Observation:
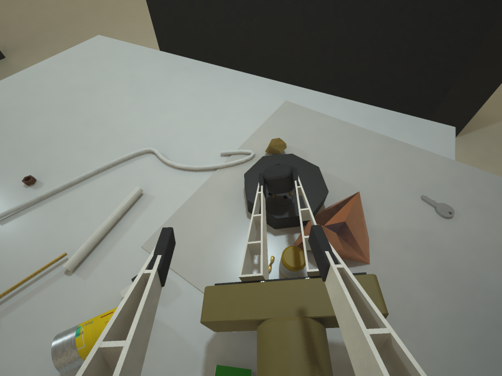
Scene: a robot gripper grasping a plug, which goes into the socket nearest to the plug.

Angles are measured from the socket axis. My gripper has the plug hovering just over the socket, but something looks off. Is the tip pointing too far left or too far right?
Too far right.

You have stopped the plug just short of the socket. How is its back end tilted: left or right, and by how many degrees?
Left, 14°

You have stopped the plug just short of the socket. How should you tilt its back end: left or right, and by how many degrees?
Right, 14°

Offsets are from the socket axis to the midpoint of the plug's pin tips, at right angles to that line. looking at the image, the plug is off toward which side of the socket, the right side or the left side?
the right side

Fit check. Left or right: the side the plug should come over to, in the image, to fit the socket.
Left

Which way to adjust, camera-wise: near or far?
Far.

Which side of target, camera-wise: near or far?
Near.

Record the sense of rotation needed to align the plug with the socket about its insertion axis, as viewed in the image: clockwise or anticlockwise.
clockwise

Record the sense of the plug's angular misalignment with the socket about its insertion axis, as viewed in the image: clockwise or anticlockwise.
anticlockwise

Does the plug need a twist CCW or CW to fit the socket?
It needs a 15° twist CW.
